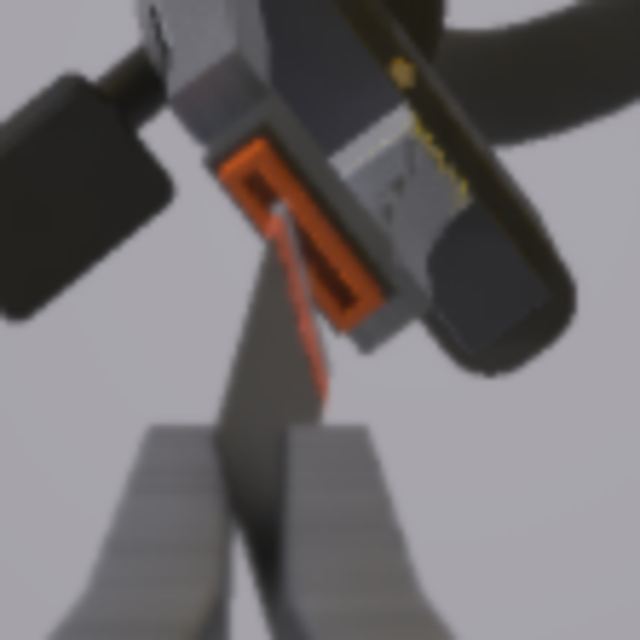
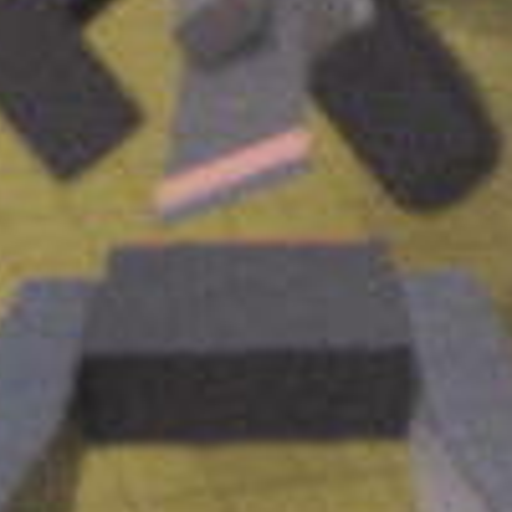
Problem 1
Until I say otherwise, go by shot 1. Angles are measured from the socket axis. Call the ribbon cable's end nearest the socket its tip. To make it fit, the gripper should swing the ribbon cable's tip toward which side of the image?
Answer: Left
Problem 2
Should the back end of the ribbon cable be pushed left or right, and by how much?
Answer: Right, 4.8°
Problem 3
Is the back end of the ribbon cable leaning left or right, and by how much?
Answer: Left, 4.8°
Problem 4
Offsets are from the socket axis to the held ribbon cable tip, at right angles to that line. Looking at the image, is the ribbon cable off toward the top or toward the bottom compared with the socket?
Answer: It's off toward the top of the image.
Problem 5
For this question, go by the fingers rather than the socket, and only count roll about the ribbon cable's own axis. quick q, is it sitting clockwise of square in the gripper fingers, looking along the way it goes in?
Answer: no
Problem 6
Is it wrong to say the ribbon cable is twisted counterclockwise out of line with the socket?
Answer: Yes
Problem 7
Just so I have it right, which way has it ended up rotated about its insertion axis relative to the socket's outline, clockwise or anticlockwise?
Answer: Clockwise
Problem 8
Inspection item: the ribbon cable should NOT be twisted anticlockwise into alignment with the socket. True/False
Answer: False
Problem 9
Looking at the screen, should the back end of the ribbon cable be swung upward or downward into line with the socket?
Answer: upward
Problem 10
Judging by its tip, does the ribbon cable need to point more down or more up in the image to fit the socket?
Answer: down
